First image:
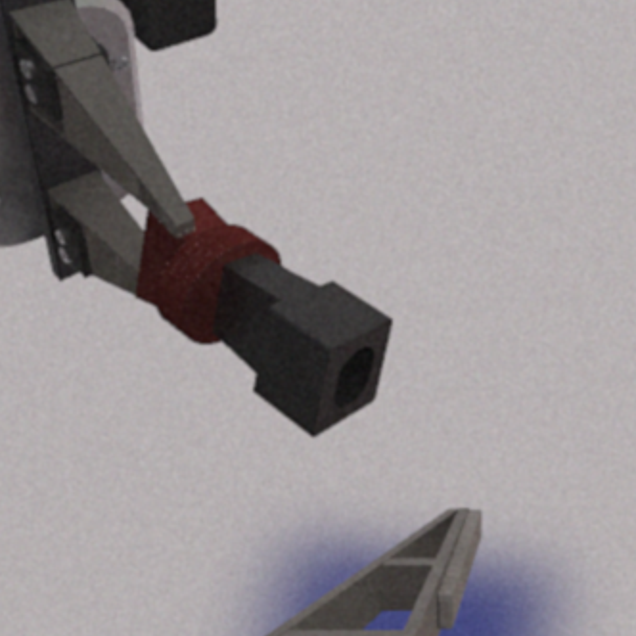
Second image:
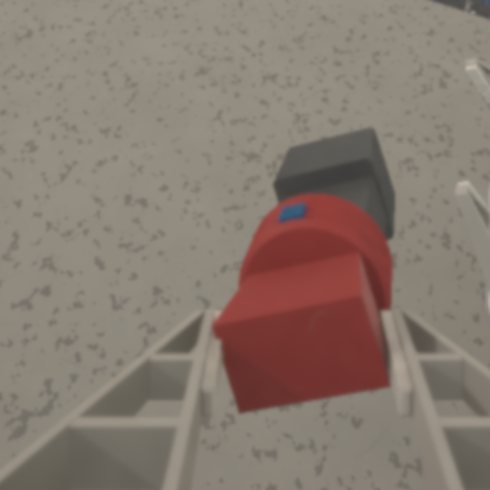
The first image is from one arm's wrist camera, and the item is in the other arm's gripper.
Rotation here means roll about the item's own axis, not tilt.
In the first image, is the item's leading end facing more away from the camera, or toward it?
Toward
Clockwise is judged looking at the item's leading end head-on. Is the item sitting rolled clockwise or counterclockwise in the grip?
Clockwise
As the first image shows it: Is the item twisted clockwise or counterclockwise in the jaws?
Clockwise
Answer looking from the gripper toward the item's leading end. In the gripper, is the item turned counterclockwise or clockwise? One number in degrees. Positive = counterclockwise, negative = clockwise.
18
